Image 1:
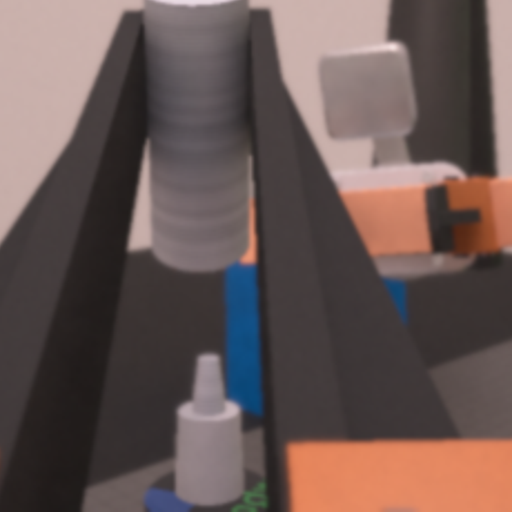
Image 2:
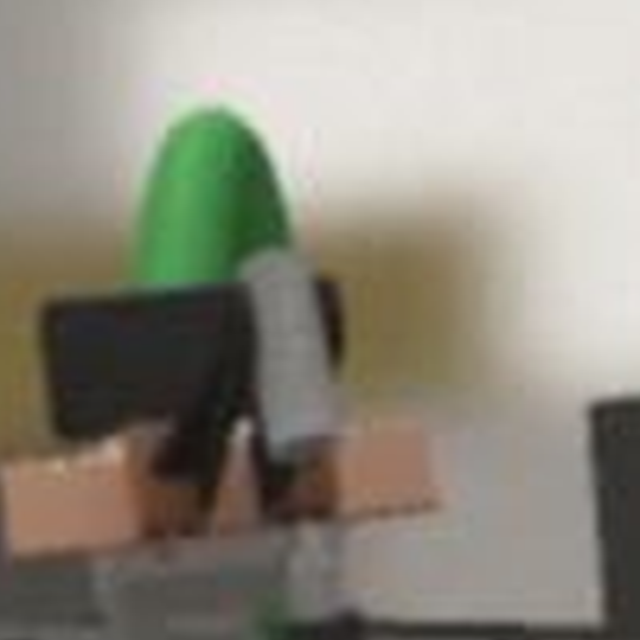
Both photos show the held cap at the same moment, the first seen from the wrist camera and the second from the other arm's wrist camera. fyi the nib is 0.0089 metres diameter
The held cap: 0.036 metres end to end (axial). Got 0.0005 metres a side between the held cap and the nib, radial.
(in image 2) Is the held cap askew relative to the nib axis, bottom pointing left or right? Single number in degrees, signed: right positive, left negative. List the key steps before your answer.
Bottom at [307, 447]
30 mm back along its center line: [279, 297]
If it were straight, that would be at [291, 280]
The difference has a component of 13.8 px left
At about 5.5 px/mm, that's 13.8 / 5.5 = 2.5 mm
Its rear end leans asin(2.5 / 30) = 5° that way, so its bottom points right
Answer: 5
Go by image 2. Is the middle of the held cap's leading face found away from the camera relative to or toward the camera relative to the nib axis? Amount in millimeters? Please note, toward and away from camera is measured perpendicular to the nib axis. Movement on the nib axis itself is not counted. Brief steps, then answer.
Image 2: bottom at [307, 447], nib at [309, 526]
Image 1: bottom at [201, 243], nib at [208, 358]
Let g be the gap along the axis, d the offset away from image 2's camera, and s the offset to the right in image 2
s ≈ 1.1 mm
In image 2 it looks 14.1 mm out along the axis: 0.99 g + 0.1 d = 14.1
In image 1 it looks 14.1 mm out along the axis: 0.96 g - 0.26 d + 0.07 s = 14.1
Solving: g = 14.3 mm, d = -1.0 mm
Answer: toward, 1.0 mm
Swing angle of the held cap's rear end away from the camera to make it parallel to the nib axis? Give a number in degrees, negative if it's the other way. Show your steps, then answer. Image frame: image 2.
If it were straight, the held cap would be seen about 87° from end-on
It's seen about 109° from end-on
Its rear end leans 109 - 87 = 22° away from the camera, so its bottom points toward the camera
Answer: -22
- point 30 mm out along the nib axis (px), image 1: [206, 125]
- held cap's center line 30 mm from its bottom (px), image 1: [197, 34]
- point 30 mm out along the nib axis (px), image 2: [292, 361]
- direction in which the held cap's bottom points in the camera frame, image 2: [0.18, 0.94, -0.28]
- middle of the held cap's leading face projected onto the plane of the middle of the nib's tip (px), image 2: [315, 526]
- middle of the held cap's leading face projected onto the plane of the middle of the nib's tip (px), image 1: [202, 355]
